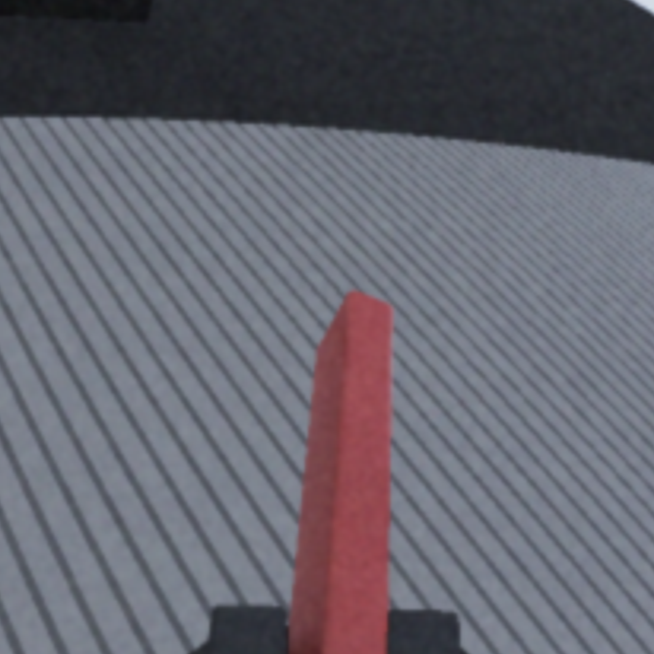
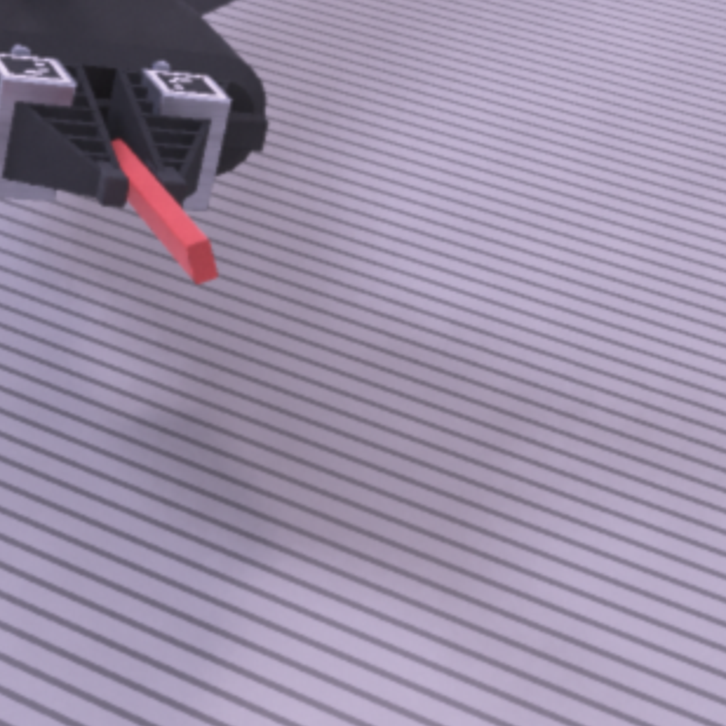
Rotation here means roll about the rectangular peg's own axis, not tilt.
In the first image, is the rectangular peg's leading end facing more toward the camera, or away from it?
away
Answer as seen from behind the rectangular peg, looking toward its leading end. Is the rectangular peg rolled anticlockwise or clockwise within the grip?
clockwise
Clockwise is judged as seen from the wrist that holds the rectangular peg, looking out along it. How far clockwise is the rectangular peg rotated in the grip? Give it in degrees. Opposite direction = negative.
23
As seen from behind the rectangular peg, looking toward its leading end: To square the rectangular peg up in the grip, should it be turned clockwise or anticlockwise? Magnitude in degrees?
23° anticlockwise
